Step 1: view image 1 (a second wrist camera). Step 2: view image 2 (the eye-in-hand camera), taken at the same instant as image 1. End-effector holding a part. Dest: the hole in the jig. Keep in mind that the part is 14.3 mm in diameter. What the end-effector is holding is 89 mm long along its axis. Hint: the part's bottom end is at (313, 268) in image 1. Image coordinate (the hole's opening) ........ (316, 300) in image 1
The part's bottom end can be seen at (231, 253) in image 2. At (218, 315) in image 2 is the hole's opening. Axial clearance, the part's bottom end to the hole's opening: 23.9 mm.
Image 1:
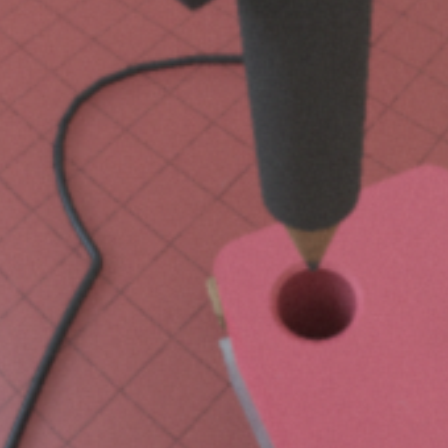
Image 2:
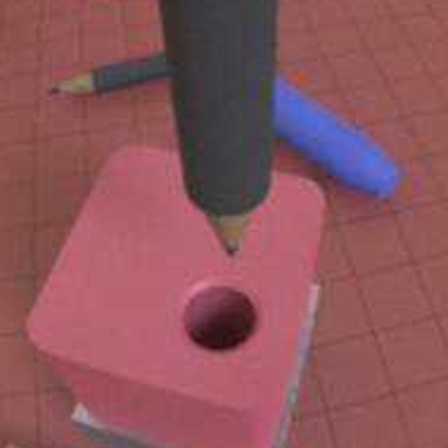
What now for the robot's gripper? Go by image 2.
Swing the part's top 2 deg away from the viewer, pivoting on its lower end. Move the part 3.7 mm to the left and 1.8 mm toward the viewer. Then slide it straight in.
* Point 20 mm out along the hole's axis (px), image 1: (319, 258)
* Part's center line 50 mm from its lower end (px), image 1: (306, 68)
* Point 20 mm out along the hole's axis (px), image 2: (213, 272)
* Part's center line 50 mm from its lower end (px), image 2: (221, 71)
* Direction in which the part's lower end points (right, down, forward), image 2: [0.04, 0.67, 0.74]
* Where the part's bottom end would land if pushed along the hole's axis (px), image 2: (234, 306)
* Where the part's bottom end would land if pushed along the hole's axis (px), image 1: (310, 318)
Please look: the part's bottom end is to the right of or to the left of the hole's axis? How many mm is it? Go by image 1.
Left, 1.1 mm
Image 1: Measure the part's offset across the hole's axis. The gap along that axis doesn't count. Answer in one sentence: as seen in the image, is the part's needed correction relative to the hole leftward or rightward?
Its needed correction is rightward.
